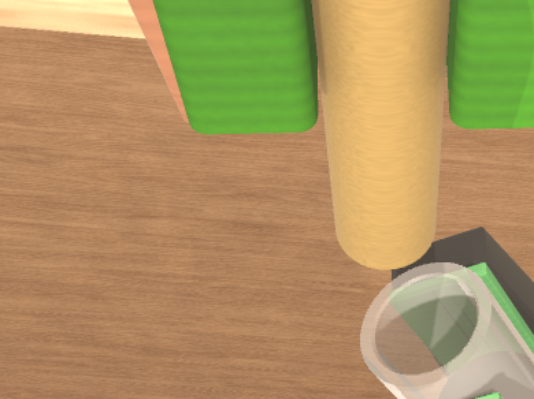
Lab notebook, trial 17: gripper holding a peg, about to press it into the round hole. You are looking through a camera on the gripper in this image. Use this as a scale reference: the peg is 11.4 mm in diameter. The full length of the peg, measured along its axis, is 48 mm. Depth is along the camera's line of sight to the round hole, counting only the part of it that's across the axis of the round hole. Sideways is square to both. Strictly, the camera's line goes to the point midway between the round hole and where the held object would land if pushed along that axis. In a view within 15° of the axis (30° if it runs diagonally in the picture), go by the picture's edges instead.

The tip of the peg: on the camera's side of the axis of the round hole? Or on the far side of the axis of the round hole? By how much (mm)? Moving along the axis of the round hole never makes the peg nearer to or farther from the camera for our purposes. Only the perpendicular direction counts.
far side, 3.4 mm
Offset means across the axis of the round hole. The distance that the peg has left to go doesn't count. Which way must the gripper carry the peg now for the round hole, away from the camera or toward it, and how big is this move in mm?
Toward the camera, 3.4 mm.
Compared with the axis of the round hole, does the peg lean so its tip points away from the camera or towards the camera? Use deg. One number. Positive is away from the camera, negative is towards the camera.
20
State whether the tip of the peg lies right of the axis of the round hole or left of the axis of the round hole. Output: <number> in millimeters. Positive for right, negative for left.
3.6
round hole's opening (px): [424, 322]
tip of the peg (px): [385, 225]
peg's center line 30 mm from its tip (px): [382, 50]
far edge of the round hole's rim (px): [398, 290]
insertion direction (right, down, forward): [0.41, 0.45, 0.79]
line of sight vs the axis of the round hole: 40°
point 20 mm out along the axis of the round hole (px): [348, 230]
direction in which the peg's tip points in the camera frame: [-0.02, 0.38, 0.93]
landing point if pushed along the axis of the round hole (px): [433, 288]
